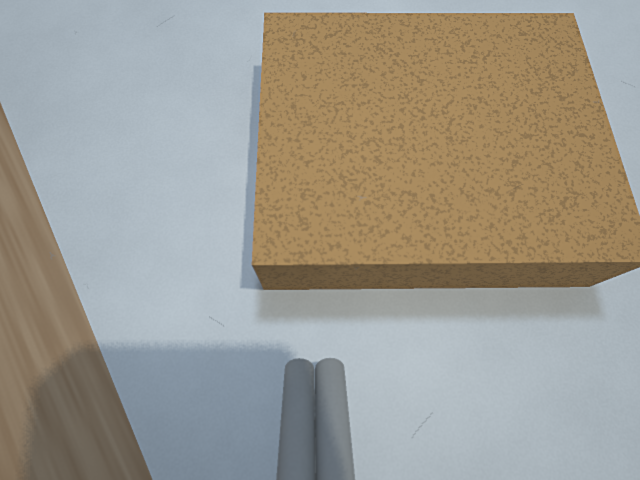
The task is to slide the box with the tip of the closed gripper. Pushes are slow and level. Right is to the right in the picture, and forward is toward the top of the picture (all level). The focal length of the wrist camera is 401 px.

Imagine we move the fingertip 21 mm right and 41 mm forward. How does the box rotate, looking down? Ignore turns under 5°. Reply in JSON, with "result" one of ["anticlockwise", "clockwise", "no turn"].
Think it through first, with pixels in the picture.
The push goes from [314, 372] to [382, 235].
In the picture, it goes mostly up.
The center of mass is at [423, 147]. Projected to the push's height, it's at [421, 153].
The push's line passes through the center of mass.
Pushing up, through the center of mass, slides it with almost no turn.
Answer: {"result": "no turn"}
